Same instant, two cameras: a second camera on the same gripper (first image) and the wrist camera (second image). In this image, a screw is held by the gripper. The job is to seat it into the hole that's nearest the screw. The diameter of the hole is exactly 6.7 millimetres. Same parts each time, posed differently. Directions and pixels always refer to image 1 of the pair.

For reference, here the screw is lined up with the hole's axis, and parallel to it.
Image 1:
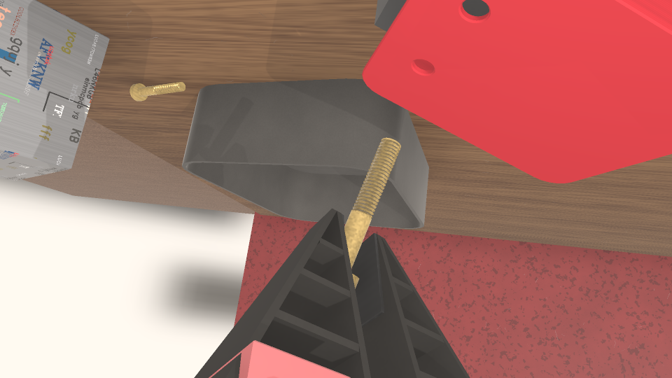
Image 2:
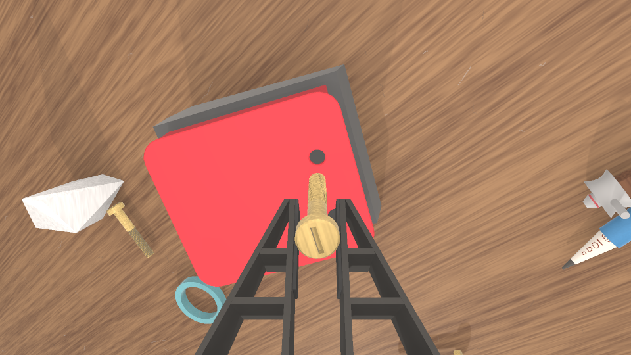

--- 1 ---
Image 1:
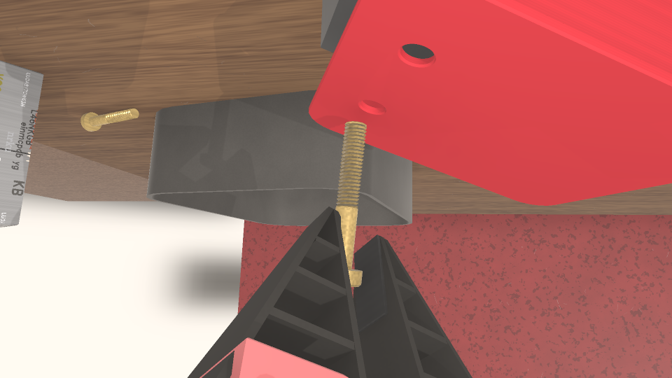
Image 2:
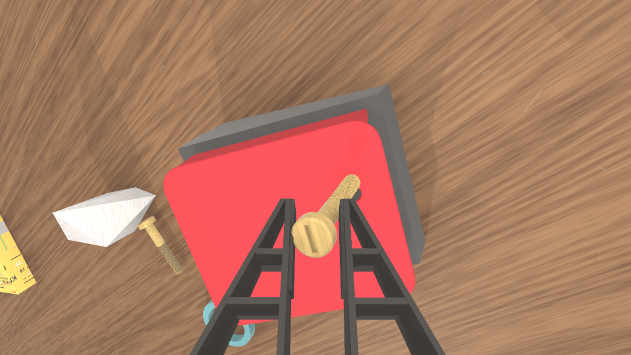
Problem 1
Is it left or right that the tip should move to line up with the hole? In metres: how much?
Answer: 0.0027 m right

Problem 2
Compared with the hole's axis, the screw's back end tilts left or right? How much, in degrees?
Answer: 11.0 degrees right

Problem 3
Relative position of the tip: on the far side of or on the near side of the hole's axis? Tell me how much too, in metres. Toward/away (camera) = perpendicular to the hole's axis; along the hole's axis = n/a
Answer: 0.0055 m to the far side
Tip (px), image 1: (355, 124)
